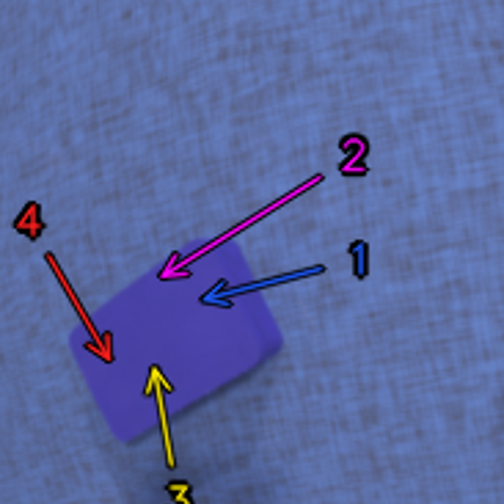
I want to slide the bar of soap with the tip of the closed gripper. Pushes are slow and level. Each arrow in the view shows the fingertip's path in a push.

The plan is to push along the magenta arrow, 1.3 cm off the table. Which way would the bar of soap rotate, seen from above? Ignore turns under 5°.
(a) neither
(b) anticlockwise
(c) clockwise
b

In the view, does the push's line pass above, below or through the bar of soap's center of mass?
Above it

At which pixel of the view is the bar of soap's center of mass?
(170, 340)

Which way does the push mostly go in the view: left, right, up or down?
left

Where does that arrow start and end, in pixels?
From (320, 177) to (163, 275)
